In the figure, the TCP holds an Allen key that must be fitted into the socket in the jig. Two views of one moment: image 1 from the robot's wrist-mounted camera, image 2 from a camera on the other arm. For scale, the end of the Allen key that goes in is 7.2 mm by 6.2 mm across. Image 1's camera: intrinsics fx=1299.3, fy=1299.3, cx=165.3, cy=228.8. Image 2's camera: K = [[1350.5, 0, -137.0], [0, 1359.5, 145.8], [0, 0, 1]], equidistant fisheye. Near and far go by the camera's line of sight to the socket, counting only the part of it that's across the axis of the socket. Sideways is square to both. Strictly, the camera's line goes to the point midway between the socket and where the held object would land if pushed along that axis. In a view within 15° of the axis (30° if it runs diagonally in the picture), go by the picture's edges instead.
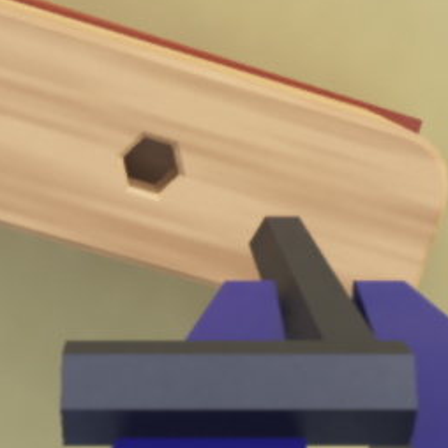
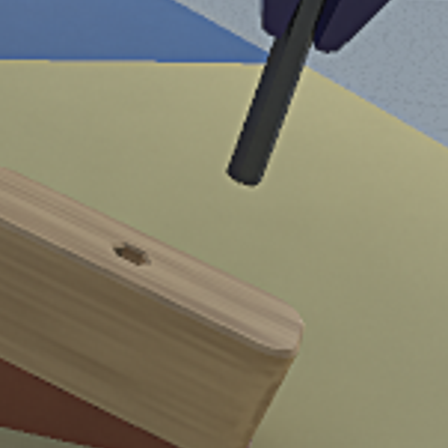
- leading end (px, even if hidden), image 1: [281, 243]
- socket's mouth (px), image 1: [151, 166]
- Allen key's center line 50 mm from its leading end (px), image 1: [343, 371]
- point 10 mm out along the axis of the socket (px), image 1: [155, 178]
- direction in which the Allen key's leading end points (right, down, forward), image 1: [0.00, -0.17, 0.99]
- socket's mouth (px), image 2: [131, 253]
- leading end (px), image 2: [242, 179]
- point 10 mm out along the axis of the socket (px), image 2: [150, 210]
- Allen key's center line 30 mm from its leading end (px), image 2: [296, 31]
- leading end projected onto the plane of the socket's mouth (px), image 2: [193, 285]
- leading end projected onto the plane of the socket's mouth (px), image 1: [253, 205]

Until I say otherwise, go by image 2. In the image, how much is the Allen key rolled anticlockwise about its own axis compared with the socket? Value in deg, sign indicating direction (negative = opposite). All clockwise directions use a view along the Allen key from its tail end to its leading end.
17.0

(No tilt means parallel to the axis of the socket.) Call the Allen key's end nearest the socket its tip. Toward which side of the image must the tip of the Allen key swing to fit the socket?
Left

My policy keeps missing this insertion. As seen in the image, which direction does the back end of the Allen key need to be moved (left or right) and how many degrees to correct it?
Right, 3.7 degrees

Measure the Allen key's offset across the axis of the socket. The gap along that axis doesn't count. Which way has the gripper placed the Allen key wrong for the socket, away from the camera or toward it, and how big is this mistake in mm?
Toward the camera, 1.5 mm.

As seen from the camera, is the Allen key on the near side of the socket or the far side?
near

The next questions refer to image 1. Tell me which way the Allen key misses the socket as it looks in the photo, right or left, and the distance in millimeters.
Right, 12.9 millimeters

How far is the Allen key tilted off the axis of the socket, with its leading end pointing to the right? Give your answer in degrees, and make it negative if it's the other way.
3.5

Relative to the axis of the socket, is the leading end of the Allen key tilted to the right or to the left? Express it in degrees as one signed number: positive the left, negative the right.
-3.5

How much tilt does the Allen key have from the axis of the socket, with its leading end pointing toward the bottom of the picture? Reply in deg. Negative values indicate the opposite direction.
1.3
